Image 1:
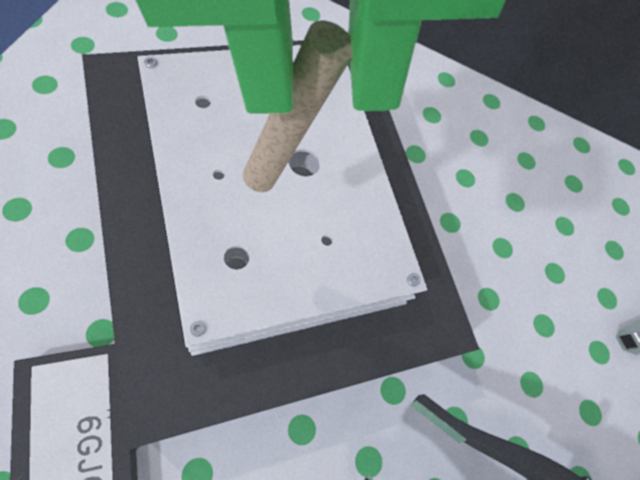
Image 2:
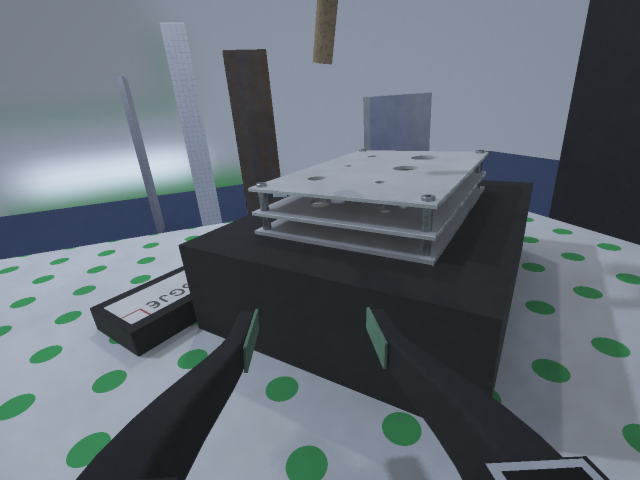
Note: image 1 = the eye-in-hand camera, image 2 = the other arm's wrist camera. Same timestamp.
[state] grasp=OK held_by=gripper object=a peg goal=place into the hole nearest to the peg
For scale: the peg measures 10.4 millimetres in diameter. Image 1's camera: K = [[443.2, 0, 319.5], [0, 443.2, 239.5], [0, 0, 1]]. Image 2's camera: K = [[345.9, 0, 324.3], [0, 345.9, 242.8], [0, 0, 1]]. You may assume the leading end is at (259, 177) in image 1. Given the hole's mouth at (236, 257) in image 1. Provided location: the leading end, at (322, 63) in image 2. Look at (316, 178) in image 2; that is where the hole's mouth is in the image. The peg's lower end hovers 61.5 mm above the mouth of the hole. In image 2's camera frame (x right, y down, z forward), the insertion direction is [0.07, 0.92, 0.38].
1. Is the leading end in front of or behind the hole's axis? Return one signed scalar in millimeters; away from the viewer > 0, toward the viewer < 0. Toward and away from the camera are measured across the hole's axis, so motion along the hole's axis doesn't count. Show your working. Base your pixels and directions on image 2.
Image 2: leading end at (322, 63), hole at (316, 178)
Image 1: leading end at (259, 177), hole at (236, 257)
Let g be the gap along the axis, d the offset away from image 2's camera, and s the offset to the right in image 2
s ≈ 7.6 mm
In image 2 it looks 60.0 mm out along the axis: 0.98 g + 0.2 d = 60.0
In image 1 it looks 6.2 mm across the axis (right is positive): -0.71 d + 0.71 s = 6.2
Solving: g = 61.5 mm, d = -1.1 mm
Answer: -1.1

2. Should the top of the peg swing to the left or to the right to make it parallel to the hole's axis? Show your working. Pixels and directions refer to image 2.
Leading end at (322, 63)
20 mm back along its center line: (326, 18)
If it were straight, that would be at (319, 19)
The difference has a component of 6.2 px to the right
At about 1.97 px/mm, that's 6.2 / 1.97 = 3.1 mm
Its top leans asin(3.1 / 20) = 9° that way, so its leading end points to the left
Answer: left

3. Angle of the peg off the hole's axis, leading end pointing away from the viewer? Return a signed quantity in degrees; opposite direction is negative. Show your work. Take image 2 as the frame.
If it were straight, the peg would be seen about 95° from end-on
It's seen about 88° from end-on
Its top leans 95 - 88 = 7° toward the viewer, so its leading end points away from the viewer
Answer: 7

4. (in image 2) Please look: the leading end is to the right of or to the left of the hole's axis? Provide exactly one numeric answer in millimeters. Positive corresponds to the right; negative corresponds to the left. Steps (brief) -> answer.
Leading end at (322, 63), hole at (316, 178)
Gap along the axis ≈ 61.5 mm
Pushed straight in, it lands at (329, 177)
Its miss has a component of 12.6 px to the right
Scale that way ≈ 1.66 px/mm
Offset = 12.6 / 1.66 = 7.6 mm
Answer: 7.6
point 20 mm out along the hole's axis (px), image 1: (237, 240)
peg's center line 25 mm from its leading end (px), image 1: (284, 130)
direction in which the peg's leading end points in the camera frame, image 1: [-0.38, 0.37, 0.85]
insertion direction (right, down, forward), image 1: [-0.18, 0.37, 0.91]
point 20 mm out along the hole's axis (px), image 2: (314, 144)
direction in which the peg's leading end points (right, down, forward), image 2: [-0.10, 0.86, 0.50]
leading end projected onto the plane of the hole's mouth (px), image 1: (251, 247)

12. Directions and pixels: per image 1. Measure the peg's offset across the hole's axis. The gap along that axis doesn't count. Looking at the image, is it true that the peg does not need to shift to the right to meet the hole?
Yes

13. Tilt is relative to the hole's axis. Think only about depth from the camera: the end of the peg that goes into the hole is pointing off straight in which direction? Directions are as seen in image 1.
Toward the camera

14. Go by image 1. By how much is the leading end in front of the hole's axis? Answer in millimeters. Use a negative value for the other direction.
-4.9
